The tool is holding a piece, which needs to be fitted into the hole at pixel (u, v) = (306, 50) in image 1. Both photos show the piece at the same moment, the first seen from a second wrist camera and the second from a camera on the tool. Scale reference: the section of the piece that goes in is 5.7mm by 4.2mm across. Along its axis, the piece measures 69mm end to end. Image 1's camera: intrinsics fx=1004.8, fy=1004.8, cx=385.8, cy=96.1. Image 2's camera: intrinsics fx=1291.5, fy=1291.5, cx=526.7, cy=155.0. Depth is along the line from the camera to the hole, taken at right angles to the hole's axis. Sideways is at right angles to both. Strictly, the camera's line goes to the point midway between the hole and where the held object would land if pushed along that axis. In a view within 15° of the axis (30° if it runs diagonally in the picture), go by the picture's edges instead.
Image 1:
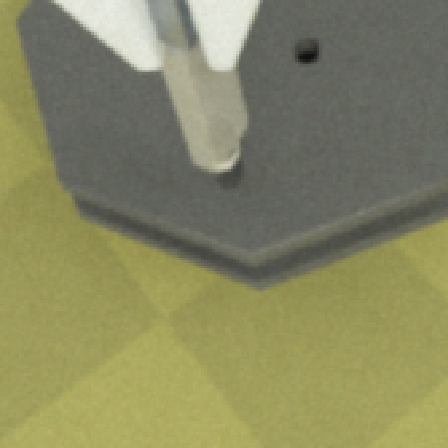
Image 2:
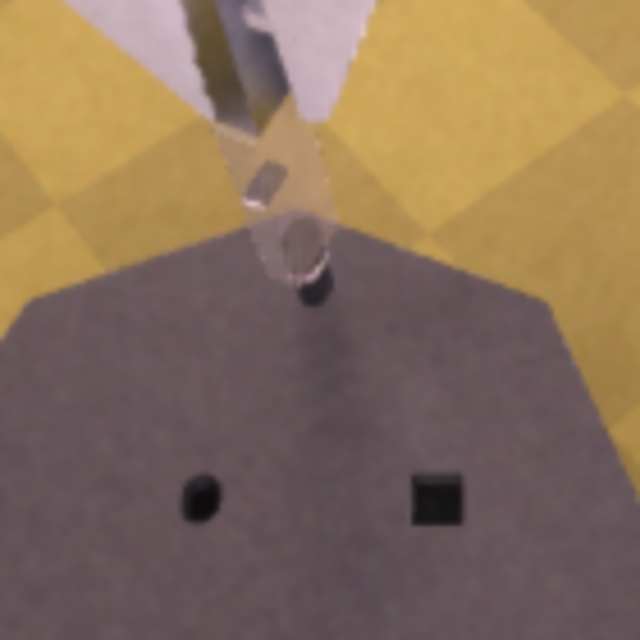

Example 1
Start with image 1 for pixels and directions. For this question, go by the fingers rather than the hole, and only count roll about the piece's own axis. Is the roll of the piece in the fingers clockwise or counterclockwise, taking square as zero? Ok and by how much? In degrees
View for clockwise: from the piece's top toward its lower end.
24 degrees clockwise
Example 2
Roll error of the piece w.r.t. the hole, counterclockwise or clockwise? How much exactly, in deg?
24 degrees clockwise
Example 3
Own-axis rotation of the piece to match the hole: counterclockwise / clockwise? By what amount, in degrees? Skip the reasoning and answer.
24 degrees counterclockwise
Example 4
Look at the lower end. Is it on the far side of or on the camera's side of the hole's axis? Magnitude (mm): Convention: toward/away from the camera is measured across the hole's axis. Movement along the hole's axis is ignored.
24.6 mm to the camera's side
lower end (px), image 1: x=231, y=176
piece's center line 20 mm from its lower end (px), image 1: x=214, y=118
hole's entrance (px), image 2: x=201, y=498
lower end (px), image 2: x=316, y=289
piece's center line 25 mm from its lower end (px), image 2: x=287, y=196
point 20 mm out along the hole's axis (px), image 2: x=165, y=441
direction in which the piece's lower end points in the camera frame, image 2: [0.00, 0.53, 0.85]
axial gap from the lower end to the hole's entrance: 2.0 mm
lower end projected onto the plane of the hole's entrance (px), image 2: x=318, y=296
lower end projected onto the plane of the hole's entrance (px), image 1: x=232, y=181
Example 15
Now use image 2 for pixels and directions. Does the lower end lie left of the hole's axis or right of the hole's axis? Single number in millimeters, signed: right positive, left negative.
23.5
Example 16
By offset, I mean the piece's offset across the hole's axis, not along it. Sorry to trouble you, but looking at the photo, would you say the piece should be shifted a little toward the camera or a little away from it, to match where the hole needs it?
toward
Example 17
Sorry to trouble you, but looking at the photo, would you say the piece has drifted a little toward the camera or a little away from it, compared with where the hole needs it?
away
